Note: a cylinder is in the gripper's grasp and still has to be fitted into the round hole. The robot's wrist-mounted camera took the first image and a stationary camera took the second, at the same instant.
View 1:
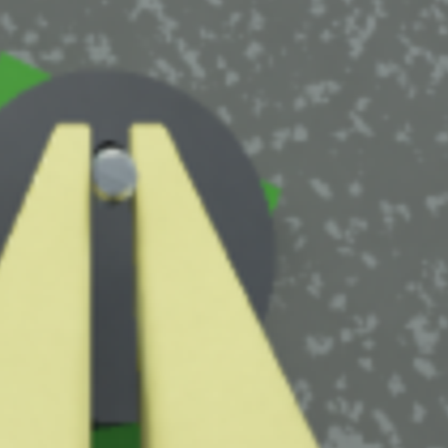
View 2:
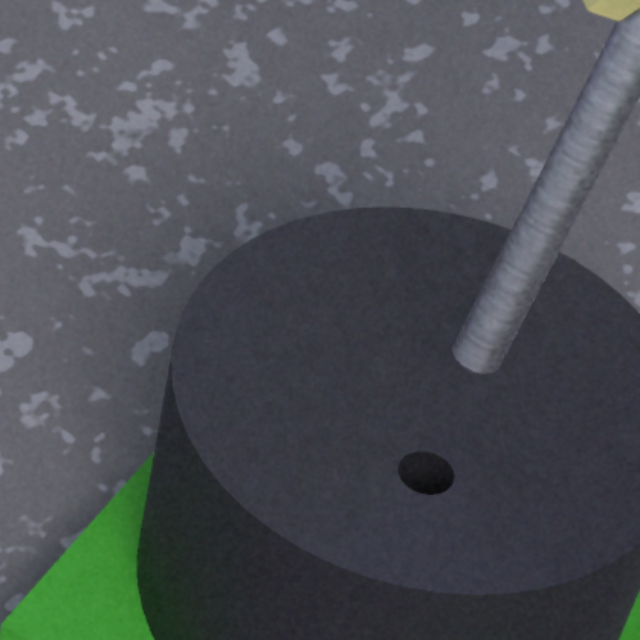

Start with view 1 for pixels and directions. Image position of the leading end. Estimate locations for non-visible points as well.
(107, 191)
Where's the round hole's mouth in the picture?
(110, 158)
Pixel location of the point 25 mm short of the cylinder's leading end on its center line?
(109, 186)
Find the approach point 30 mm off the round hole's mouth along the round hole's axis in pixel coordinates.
(161, 95)
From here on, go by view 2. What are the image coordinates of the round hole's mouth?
(426, 472)
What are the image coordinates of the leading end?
(473, 361)
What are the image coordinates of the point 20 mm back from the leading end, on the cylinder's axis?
(576, 161)
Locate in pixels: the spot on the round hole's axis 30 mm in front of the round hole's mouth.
(506, 202)
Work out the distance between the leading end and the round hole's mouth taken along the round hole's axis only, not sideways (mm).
7.5
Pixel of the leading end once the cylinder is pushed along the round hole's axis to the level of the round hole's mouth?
(454, 423)
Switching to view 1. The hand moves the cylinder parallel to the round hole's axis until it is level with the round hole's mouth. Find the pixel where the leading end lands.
(96, 203)
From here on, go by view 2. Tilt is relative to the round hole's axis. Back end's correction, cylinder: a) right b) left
b
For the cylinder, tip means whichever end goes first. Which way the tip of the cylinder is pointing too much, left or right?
It points too much to the left.
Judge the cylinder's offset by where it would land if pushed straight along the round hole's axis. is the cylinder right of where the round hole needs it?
yes
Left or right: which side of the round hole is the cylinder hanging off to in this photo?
right
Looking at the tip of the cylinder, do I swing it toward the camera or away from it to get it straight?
Away
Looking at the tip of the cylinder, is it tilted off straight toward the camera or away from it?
Toward
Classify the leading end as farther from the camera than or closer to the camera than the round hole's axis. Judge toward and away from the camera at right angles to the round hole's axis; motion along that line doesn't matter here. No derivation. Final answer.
Farther
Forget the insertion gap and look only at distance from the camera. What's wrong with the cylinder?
Too far from the camera.
